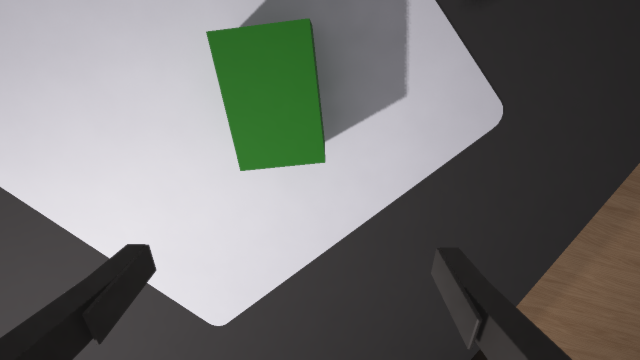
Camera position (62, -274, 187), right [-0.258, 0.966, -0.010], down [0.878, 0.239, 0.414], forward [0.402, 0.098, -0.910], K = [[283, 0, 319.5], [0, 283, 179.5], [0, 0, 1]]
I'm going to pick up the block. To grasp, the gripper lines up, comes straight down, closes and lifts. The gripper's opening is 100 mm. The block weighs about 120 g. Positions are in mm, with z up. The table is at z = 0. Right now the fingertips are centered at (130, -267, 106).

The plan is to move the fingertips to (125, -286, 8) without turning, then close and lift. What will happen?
It's held firmly, and lifts cleanly.

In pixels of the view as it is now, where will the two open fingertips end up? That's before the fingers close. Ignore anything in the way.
(206, 146) and (357, 147)
